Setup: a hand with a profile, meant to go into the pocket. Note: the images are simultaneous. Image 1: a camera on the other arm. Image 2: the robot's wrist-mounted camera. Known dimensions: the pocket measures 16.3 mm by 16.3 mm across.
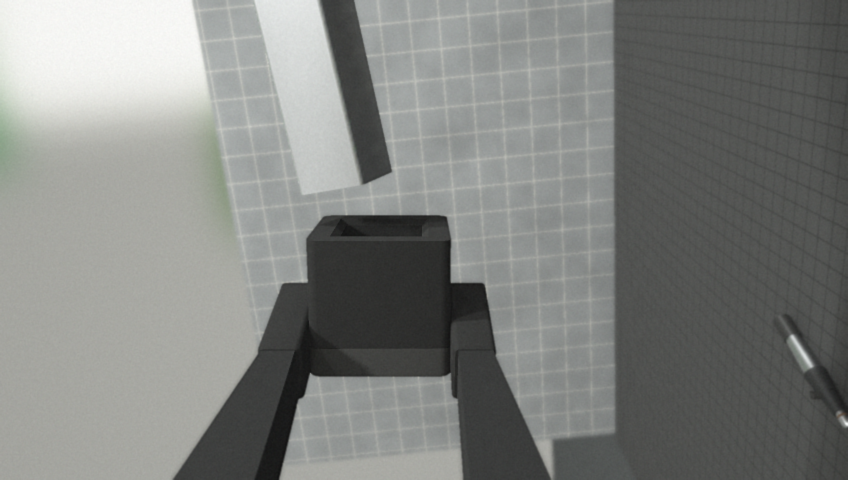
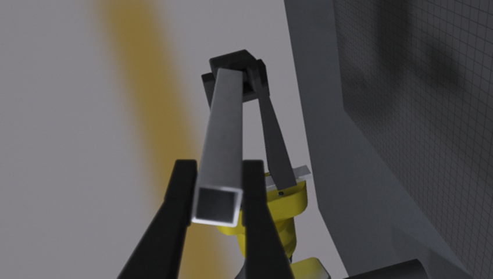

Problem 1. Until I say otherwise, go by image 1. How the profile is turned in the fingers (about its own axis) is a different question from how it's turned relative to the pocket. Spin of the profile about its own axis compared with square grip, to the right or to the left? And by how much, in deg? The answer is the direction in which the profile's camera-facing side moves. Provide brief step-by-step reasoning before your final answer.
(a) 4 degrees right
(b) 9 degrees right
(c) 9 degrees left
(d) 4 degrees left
Across its tip, its midline runs from (317, 188) to (379, 177)
Square in the fingers, that would run from (315, 189) to (381, 176)
So it's rolled about 9° to the left
So: c
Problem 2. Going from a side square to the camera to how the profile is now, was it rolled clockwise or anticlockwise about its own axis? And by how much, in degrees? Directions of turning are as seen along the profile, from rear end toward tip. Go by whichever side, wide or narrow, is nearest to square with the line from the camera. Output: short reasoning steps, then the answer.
Across its tip, its midline runs from (317, 188) to (379, 177)
Square to the camera, that would run from (312, 191) to (383, 175)
So it's rolled about 29° clockwise
So: Clockwise, 29 degrees
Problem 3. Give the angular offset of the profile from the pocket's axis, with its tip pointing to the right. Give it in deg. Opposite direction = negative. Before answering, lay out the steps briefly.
Tip at (348, 183)
30 mm back along its center line: (313, 37)
If it were straight, that would be at (344, 33)
The difference has a component of 31.4 px to the left
At about 5.04 px/mm, that's 31.4 / 5.04 = 6.2 mm
Its rear end leans asin(6.2 / 30) = 12° that way, so its tip points to the right
So: +12
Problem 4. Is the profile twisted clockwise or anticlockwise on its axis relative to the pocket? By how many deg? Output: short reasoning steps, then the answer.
Across its tip, its midline runs from (317, 188) to (379, 177)
Matched to the pocket, that would run from (313, 190) to (383, 175)
So it's rolled about 21° clockwise
So: Clockwise, 21 degrees
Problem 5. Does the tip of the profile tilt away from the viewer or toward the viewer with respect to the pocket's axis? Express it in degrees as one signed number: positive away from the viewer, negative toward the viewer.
-1
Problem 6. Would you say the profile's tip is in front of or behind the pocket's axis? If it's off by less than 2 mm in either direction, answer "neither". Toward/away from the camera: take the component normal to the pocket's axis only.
Behind
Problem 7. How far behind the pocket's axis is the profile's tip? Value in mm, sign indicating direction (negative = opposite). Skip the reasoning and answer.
+5.8
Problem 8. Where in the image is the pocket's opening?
(382, 226)
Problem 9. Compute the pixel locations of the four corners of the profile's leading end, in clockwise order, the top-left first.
(299, 195), (333, 181), (394, 171), (364, 184)
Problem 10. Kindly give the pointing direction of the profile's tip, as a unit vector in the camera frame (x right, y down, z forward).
[0.21, 0.96, 0.20]
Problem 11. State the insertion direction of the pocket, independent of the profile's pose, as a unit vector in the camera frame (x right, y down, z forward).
[0.00, 0.98, 0.22]
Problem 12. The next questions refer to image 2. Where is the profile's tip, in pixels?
(229, 81)
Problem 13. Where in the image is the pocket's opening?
(239, 82)
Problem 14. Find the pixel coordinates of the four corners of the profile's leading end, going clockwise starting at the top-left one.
(218, 67), (243, 71), (239, 94), (215, 91)
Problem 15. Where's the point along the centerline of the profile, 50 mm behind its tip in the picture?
(226, 112)
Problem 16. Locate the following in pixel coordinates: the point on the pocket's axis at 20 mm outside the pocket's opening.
(246, 91)
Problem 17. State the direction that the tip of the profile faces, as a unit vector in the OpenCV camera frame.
[-0.01, -0.44, 0.90]
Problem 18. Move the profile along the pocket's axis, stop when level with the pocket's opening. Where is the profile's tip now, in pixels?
(226, 78)
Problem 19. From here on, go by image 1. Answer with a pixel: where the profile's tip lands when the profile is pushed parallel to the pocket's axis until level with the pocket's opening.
(348, 222)
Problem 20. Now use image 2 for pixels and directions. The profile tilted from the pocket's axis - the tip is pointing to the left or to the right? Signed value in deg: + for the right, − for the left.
+12
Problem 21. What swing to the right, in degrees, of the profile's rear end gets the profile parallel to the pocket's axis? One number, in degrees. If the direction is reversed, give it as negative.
+12
